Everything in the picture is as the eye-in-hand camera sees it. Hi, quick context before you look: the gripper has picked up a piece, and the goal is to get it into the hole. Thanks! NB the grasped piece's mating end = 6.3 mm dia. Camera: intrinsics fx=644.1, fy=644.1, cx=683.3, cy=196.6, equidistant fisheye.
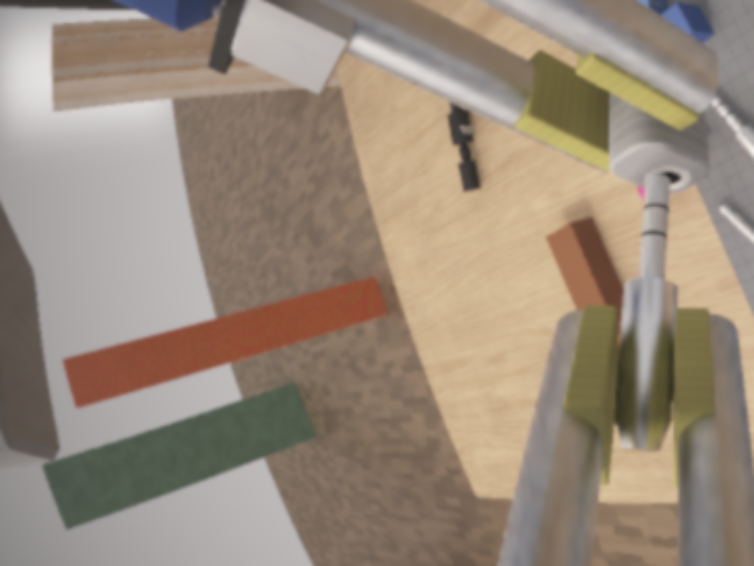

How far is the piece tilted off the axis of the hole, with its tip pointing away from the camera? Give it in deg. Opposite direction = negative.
-0.5

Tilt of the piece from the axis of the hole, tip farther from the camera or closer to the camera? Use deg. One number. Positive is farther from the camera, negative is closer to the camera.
-0.5

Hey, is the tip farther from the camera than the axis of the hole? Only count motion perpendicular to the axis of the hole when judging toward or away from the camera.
no

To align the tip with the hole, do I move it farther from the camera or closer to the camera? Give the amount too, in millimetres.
2.5 mm farther

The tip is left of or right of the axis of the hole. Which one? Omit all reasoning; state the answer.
left

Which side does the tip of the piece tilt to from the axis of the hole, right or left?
right

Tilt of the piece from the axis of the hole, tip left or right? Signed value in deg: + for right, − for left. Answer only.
5.7
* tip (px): (658, 177)
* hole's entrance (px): (668, 178)
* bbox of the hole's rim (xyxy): [654, 171, 681, 184]
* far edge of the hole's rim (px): (668, 184)
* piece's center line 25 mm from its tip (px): (652, 267)
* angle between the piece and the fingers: 36.4°
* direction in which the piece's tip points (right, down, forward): [0.04, -0.88, 0.47]
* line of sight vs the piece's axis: 60.6°
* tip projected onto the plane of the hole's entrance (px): (658, 173)
